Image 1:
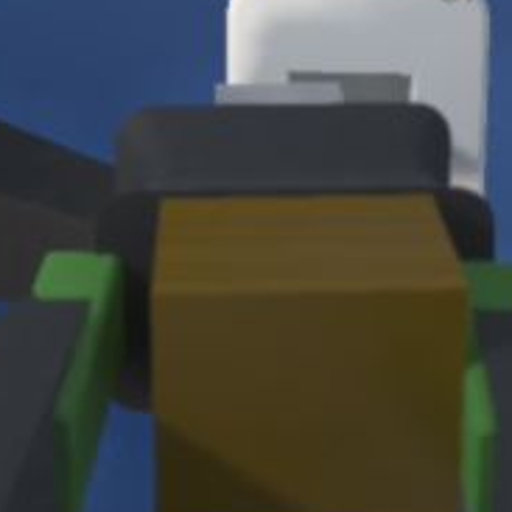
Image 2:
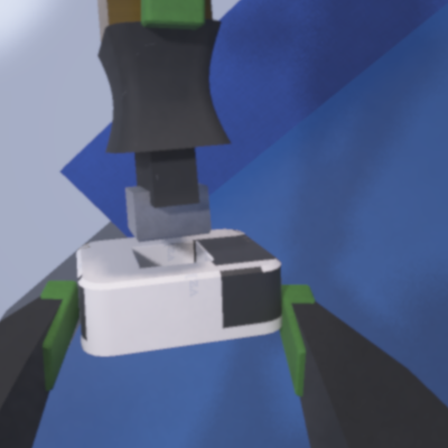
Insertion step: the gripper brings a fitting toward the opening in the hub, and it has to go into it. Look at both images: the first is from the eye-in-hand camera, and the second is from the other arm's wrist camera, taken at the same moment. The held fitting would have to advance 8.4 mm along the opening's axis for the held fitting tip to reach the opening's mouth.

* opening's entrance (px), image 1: (349, 133)
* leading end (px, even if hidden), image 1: (276, 139)
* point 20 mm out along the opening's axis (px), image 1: (351, 192)
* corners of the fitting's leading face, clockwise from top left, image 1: (218, 84), (335, 83), (333, 193), (219, 195)
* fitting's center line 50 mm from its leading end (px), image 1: (299, 321)
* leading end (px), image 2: (168, 232)
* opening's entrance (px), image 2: (170, 253)
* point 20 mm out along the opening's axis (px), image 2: (167, 176)
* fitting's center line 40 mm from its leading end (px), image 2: (154, 64)
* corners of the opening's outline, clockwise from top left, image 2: (131, 247), (195, 241), (213, 260), (140, 268)
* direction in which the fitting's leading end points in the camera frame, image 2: [0.08, 1.00, -0.01]
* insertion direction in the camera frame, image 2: [0.04, 1.00, 0.07]
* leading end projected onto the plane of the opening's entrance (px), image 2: (169, 266)
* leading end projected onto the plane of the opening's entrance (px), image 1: (279, 117)
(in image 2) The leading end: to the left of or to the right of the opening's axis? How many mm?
0 mm
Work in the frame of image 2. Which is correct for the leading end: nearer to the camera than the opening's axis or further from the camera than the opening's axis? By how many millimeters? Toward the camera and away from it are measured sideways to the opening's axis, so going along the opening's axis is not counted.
nearer, 10 mm
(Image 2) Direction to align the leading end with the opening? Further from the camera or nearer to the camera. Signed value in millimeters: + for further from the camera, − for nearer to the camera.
10
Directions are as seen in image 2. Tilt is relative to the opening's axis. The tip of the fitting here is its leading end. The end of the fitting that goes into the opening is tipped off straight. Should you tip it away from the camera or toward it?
away
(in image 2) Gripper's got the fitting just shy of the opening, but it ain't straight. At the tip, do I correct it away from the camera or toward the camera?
Away
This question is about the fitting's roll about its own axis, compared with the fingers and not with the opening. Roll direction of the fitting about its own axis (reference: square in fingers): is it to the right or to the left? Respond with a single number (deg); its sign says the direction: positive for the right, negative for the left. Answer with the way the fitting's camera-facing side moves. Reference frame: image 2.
0
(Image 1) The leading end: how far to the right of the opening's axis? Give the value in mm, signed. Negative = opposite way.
-10
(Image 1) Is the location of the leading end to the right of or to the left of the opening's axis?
left
